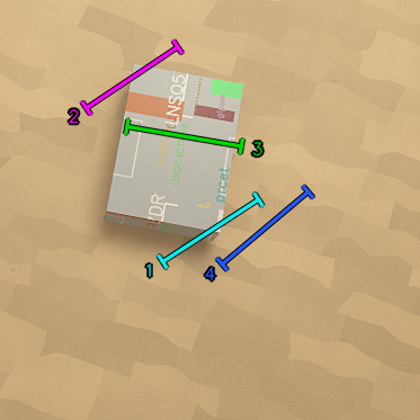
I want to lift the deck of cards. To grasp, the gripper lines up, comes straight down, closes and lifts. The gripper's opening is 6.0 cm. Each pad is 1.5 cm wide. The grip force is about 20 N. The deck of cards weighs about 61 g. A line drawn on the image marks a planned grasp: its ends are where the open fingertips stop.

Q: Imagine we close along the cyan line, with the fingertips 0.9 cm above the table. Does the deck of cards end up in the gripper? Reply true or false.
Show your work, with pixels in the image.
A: Open fingertips: (162, 261) and (258, 199)
Way in: clear.
The fingers overlap it by 0.7 cm from their tips.
They meet a corner or a slope.
That's too steep for friction to hold.
Answer: false
